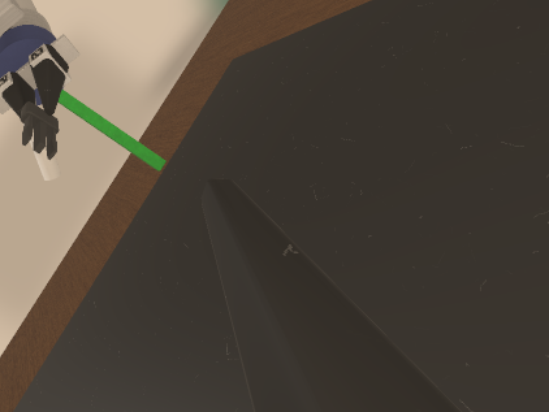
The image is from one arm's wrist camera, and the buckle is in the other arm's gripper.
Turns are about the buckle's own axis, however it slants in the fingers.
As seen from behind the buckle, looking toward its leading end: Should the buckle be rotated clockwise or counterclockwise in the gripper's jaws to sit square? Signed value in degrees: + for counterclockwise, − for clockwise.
15.4
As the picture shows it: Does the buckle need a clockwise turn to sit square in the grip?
yes
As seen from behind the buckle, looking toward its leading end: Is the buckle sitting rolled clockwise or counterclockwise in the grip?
clockwise
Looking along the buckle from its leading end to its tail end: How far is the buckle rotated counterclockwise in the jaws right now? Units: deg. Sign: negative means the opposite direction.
15.4
